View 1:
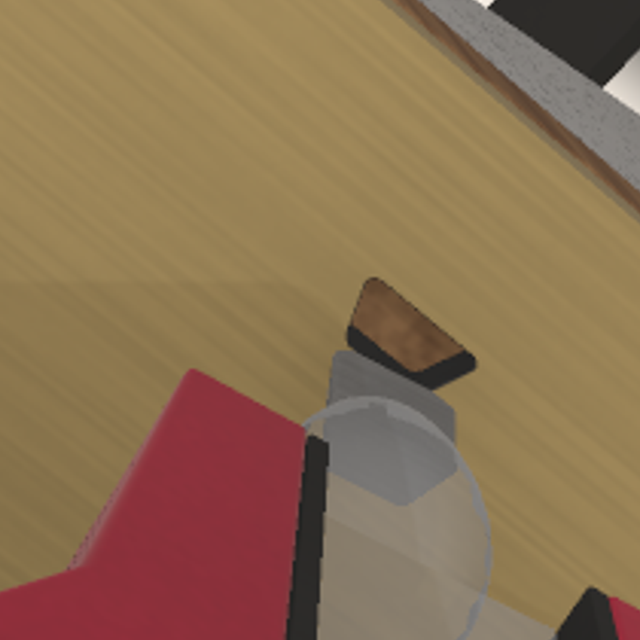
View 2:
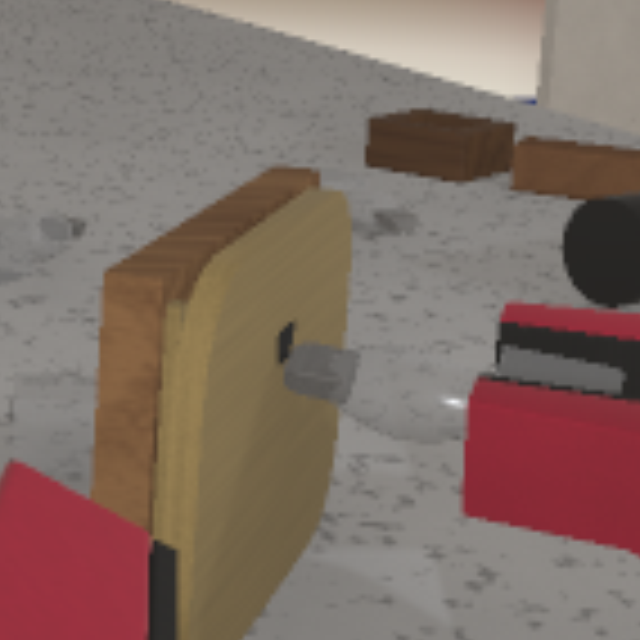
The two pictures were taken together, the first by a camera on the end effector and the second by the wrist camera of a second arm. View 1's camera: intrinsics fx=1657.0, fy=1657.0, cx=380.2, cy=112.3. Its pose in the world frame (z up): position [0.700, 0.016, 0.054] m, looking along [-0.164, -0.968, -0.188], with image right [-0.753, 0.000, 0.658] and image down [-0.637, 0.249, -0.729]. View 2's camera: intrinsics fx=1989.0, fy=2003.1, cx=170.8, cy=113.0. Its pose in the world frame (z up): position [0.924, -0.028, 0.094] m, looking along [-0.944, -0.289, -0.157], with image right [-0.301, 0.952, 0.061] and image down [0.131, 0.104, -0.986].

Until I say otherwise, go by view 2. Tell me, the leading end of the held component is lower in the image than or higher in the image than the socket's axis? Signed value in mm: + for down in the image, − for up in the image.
3.0

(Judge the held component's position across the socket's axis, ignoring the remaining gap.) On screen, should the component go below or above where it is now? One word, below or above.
above

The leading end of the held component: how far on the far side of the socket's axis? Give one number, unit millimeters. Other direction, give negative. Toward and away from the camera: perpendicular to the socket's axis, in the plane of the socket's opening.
2.0

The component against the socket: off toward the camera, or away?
away

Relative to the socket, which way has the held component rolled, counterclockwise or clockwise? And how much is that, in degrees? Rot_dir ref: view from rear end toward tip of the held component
Counterclockwise, 12°

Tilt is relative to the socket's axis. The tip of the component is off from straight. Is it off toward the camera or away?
toward

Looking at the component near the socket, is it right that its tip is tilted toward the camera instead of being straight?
Yes

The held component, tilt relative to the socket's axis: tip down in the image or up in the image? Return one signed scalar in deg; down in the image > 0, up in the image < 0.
-4

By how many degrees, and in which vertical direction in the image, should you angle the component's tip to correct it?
4° down

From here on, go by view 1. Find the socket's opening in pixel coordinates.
(403, 344)

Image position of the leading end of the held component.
(381, 391)

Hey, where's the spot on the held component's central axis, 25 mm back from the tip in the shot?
(371, 622)

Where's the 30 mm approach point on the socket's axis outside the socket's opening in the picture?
(411, 577)

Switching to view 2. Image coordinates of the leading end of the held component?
(288, 367)

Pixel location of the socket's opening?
(285, 344)

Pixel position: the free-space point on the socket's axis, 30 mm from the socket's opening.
(508, 376)

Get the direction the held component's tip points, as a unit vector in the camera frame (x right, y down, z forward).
[-0.95, -0.18, 0.24]

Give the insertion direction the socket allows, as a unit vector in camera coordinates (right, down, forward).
[-0.95, -0.10, 0.29]

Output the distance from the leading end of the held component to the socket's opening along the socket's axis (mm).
0.3 mm

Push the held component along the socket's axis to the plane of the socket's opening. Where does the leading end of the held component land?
(285, 366)

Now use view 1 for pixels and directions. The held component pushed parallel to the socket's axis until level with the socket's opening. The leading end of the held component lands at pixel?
(381, 389)
